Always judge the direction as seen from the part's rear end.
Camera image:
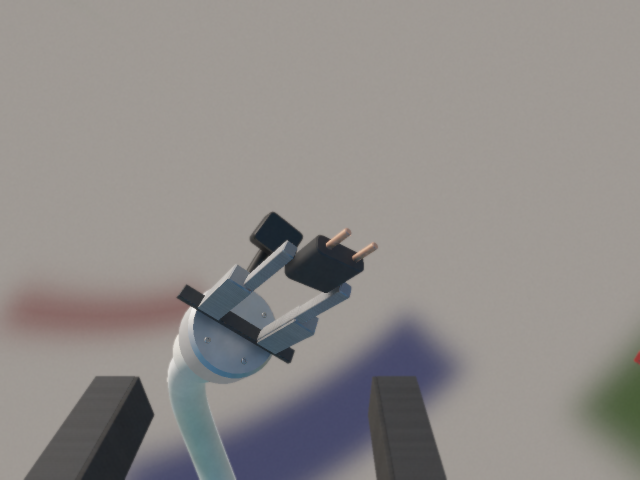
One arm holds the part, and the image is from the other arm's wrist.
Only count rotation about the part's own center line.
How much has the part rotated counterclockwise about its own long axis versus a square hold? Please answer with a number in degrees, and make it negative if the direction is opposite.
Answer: -14
